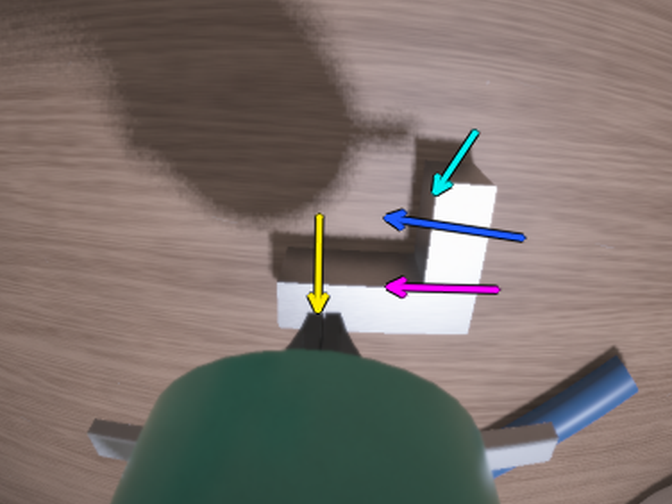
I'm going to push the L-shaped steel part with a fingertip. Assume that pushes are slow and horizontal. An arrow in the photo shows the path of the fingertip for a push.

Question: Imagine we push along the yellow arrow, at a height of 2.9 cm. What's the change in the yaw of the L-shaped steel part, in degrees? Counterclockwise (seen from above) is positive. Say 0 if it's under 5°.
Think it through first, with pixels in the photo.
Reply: The push goes from (319, 216) to (317, 310).
In the photo, it goes mostly down.
The center of mass is at (401, 267). Projected to the push's height, it's at (403, 281).
The push's line passes left of the center of mass.
Pushing down, left of the center of mass, turns it counterclockwise.
Answer: 21
